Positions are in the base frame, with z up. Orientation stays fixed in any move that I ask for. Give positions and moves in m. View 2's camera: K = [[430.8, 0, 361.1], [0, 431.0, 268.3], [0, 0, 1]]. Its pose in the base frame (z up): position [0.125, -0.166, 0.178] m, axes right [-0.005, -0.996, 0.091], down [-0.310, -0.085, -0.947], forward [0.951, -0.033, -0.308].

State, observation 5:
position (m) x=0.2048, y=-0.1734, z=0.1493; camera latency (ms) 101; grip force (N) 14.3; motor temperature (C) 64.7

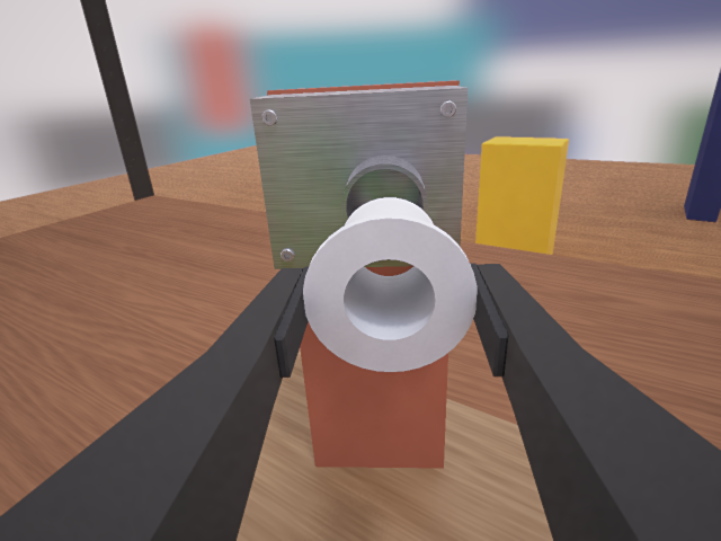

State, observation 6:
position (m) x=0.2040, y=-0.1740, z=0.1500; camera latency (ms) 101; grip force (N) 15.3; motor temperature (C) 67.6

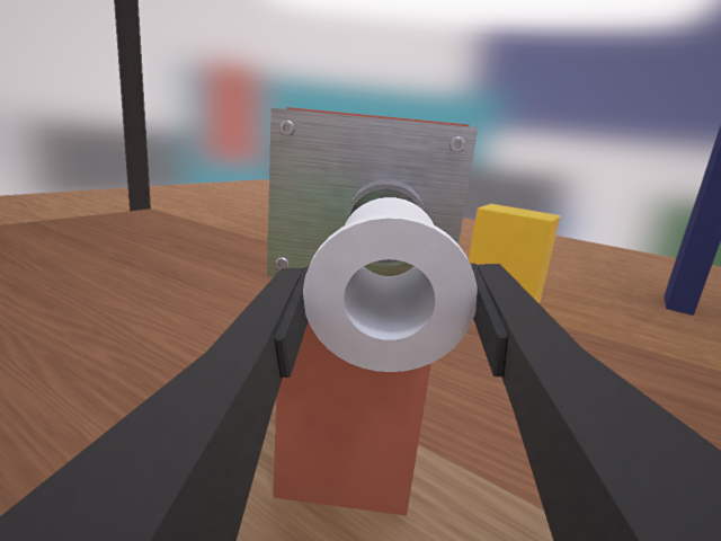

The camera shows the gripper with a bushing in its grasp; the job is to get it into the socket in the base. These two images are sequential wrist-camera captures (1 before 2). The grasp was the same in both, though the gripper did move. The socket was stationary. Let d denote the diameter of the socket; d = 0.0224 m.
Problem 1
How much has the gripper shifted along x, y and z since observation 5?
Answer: x=-0.0008, y=-0.0006, z=0.0007
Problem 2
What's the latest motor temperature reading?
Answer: 67.6 C
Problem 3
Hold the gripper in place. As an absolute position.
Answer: x=0.2040, y=-0.1740, z=0.1500
